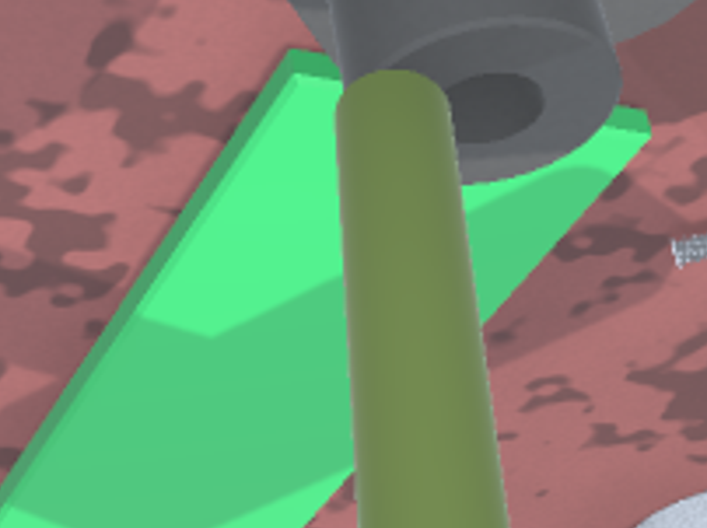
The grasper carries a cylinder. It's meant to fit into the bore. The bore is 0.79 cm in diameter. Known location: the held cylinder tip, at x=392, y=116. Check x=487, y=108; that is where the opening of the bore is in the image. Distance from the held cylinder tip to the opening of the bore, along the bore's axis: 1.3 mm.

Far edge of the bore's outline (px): x=493, y=141
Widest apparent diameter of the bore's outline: 118 px
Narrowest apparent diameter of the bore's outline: 68 px
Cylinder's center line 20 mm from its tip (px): x=414, y=337
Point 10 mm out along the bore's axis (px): x=518, y=238
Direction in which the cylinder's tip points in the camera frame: [0.00, -0.47, 0.88]
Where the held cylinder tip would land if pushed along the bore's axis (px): x=389, y=100
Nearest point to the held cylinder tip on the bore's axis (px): x=490, y=124
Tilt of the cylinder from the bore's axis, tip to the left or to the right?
Right
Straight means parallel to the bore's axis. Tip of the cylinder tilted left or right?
Right
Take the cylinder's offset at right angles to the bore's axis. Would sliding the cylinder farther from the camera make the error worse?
No
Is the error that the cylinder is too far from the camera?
No
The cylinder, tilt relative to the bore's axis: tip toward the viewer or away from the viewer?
Away
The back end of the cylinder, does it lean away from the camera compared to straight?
No
